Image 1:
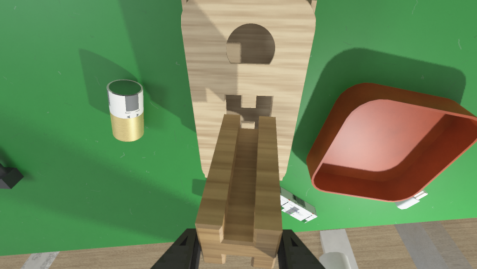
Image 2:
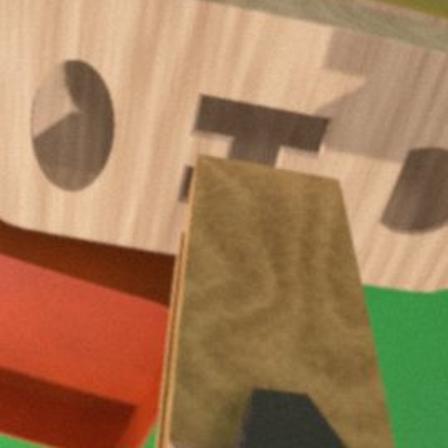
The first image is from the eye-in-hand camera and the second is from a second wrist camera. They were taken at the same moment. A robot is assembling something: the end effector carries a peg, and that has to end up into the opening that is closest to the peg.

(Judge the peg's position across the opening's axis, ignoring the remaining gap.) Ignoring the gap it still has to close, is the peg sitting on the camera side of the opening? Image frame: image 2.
No
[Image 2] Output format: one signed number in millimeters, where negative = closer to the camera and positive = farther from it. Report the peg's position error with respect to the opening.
1.1
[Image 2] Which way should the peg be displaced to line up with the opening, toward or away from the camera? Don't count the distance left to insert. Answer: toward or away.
toward
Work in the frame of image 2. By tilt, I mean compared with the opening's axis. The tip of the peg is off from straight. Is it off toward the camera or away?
away
